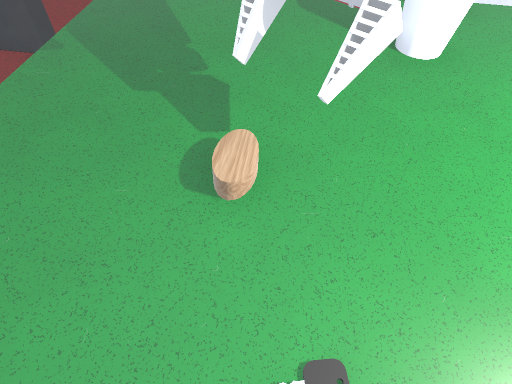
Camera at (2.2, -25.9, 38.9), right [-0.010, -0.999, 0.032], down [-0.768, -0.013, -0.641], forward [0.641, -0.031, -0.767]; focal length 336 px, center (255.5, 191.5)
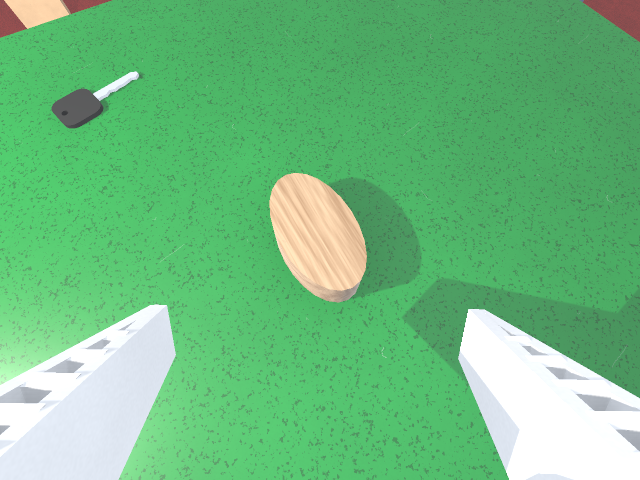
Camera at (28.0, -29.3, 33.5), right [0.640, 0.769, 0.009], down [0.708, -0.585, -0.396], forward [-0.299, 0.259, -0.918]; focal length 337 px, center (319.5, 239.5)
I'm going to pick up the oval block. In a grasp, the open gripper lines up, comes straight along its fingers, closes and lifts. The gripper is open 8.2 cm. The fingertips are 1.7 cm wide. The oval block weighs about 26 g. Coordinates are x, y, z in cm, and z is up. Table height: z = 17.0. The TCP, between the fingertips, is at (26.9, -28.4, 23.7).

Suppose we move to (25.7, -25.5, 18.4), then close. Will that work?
No.

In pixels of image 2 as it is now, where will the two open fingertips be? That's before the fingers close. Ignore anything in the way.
(260, 284) and (437, 287)

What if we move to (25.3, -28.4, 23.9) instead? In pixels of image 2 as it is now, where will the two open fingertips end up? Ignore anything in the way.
(140, 285) and (421, 289)

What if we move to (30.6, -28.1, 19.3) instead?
(277, 420) and (498, 422)

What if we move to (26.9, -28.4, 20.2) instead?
(208, 344) and (425, 347)

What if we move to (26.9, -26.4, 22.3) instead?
(241, 297) and (485, 301)

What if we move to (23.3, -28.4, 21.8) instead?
(141, 260) and (366, 263)
